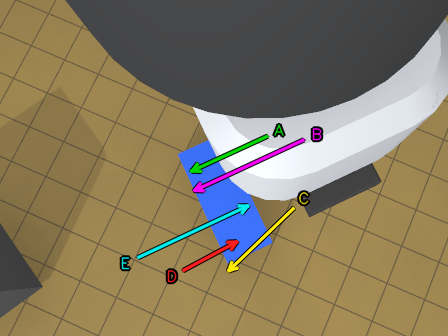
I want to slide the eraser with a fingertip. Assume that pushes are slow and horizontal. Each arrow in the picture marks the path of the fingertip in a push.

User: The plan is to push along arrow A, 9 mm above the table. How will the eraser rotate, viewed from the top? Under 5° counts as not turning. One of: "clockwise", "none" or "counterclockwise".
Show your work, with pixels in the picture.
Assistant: The push goes from [267, 136] to [191, 171].
In the picture, it goes mostly left.
The center of mass is at [225, 199].
The push's line passes above the center of mass.
Pushing left, above the center of mass, turns it counterclockwise.
Answer: counterclockwise
